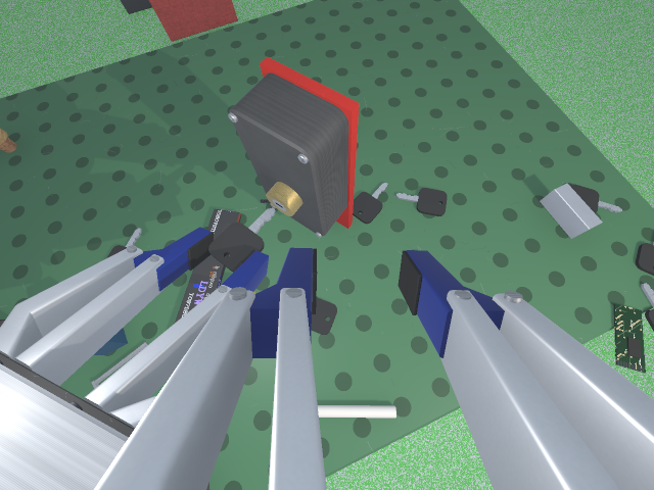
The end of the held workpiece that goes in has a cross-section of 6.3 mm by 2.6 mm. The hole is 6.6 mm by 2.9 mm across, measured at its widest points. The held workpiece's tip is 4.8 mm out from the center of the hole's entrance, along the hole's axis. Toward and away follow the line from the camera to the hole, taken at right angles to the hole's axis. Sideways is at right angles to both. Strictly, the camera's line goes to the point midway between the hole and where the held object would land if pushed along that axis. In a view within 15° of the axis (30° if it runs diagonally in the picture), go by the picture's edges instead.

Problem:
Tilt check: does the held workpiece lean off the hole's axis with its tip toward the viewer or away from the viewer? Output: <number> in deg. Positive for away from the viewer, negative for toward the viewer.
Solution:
5
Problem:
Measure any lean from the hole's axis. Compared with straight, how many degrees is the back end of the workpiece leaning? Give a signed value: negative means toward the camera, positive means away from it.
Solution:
-5°
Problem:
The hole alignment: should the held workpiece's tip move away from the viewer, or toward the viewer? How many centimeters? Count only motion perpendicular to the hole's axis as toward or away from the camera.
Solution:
Can't tell exactly from this view: probably between 0.4 cm toward and 0.8 cm away. A closer look or another angle would help.
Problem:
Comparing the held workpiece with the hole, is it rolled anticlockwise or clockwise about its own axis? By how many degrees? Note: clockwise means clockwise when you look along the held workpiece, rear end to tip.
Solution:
Hard to tell from this view: somewhere between 9° clockwise and 43° anticlockwise. A closer look or another angle would help.
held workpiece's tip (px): [274, 209]
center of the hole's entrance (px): [279, 205]
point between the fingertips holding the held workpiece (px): [233, 250]
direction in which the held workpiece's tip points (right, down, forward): [0.60, -0.70, 0.38]
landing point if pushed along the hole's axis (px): [278, 204]
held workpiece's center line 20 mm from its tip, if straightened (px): [255, 231]
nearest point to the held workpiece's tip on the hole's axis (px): [274, 210]
